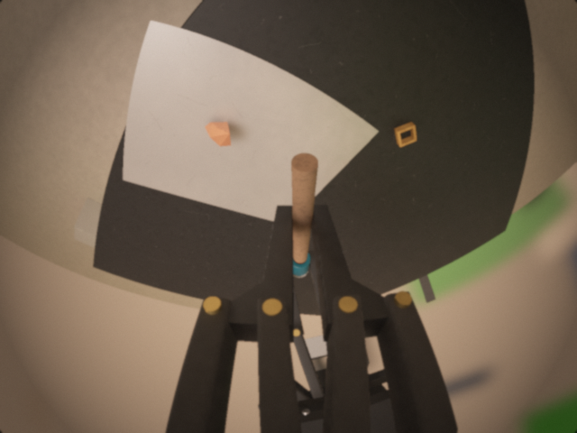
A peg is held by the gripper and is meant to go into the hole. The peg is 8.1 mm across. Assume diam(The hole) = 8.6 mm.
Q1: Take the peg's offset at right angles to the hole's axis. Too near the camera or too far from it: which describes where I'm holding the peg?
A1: Too near the camera.
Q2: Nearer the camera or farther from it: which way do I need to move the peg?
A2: Farther from it.
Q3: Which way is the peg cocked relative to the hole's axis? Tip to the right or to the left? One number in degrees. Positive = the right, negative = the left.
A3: +1
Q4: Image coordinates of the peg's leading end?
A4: (300, 256)
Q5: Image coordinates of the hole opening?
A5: (300, 258)
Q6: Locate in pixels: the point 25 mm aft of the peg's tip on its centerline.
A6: (301, 239)
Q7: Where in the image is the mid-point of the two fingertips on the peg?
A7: (301, 216)
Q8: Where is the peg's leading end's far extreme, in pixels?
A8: (300, 250)
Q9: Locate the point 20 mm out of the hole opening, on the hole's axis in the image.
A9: (301, 245)
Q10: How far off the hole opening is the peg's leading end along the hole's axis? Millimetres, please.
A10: 8.8 mm
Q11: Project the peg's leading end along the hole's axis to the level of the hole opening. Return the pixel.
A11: (300, 261)
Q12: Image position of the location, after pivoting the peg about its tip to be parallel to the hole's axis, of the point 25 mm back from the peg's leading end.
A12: (301, 239)
